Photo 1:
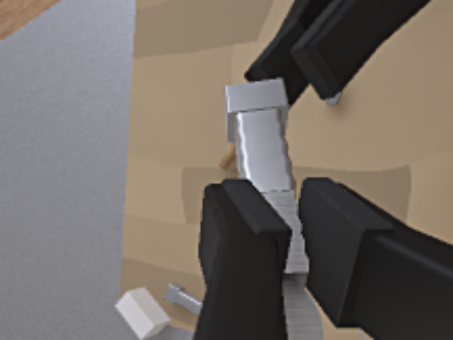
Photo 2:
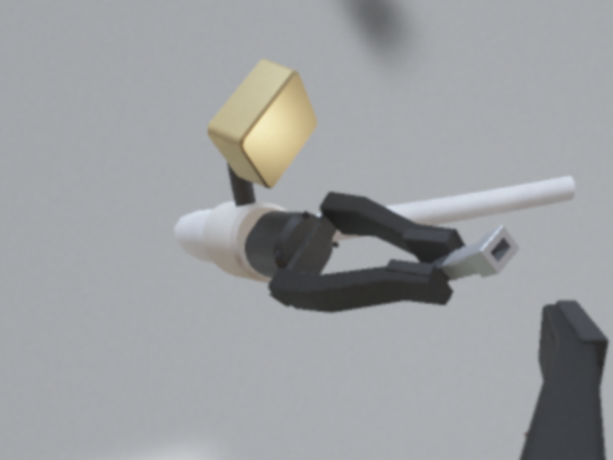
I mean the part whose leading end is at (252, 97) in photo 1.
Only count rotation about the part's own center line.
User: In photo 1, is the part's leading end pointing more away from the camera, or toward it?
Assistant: away
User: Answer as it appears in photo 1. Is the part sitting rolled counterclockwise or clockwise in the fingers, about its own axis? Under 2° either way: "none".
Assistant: counterclockwise
